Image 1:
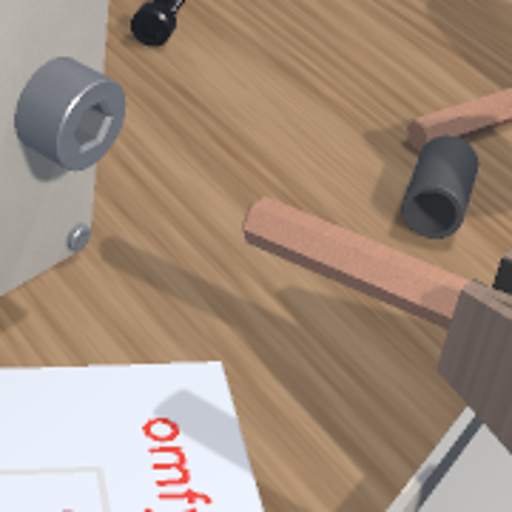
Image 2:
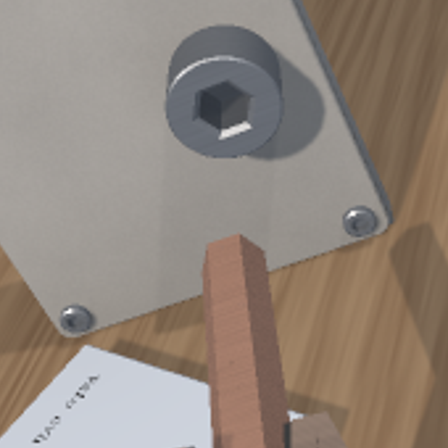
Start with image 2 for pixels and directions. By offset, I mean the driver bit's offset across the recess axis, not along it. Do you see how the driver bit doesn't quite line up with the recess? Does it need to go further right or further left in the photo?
It needs to go further left.
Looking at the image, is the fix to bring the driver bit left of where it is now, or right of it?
The fix is to bring it left.
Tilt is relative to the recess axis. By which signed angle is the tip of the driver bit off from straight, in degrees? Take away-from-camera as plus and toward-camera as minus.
+5°
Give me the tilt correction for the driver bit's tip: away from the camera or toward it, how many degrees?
Toward the camera, 5°
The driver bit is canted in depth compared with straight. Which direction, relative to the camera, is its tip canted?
Away from the camera
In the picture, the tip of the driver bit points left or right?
left
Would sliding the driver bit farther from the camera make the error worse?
Yes
